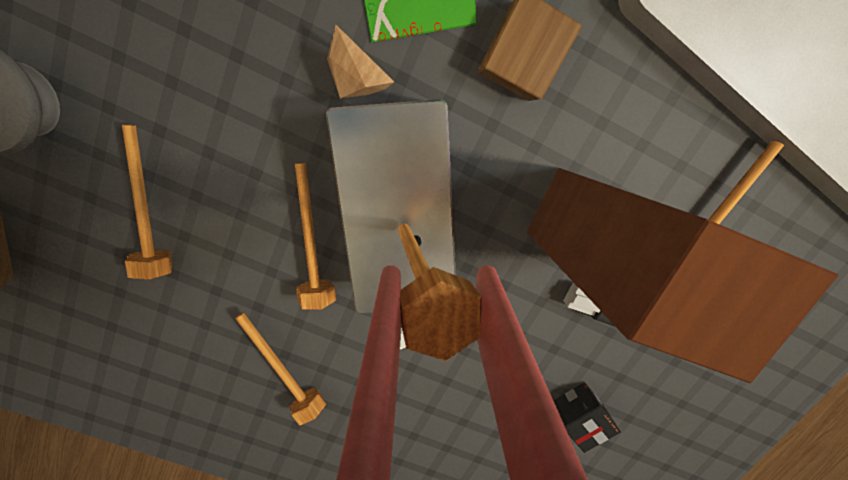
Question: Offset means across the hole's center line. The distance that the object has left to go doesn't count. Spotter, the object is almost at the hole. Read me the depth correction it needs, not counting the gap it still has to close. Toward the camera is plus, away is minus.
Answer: -6 mm

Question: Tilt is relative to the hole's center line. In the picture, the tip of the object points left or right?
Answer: left

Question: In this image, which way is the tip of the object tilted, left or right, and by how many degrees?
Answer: Left, 9.3 degrees

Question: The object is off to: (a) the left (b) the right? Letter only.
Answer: a

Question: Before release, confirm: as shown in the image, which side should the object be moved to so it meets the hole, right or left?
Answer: Right

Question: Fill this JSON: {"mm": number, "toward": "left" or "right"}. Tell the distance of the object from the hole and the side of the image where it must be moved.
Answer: {"mm": 5, "toward": "right"}
